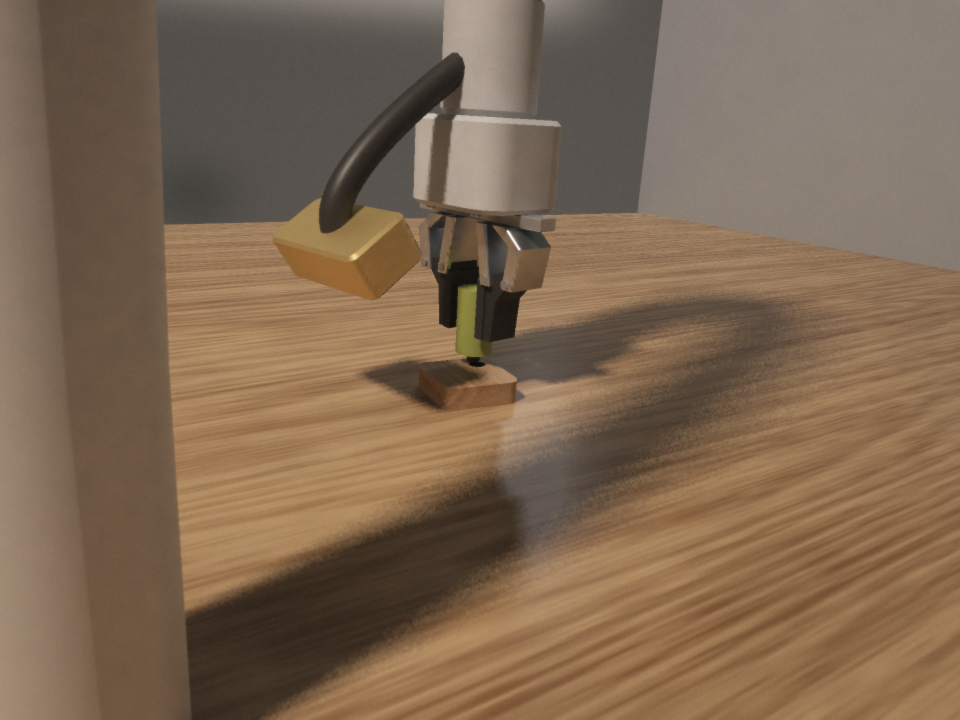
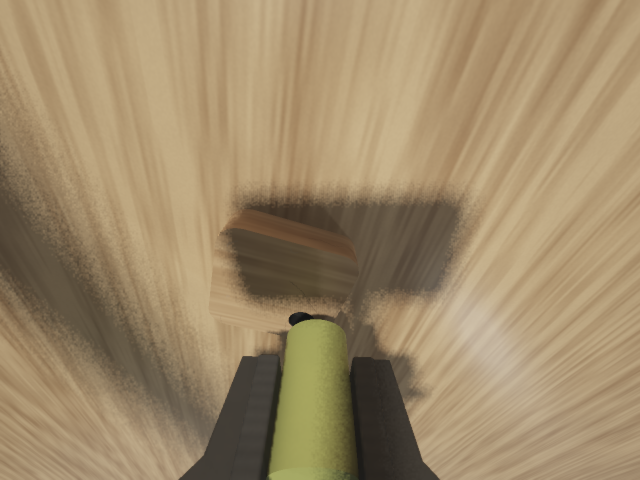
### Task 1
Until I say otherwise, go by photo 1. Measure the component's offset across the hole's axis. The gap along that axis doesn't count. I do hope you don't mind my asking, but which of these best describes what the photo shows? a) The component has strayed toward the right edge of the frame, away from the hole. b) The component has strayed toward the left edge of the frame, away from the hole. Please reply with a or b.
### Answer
b
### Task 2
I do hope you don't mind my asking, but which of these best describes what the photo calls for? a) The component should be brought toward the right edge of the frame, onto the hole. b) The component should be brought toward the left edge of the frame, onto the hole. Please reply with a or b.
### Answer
a
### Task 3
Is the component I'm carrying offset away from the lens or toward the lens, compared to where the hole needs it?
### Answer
It's offset away from the lens.
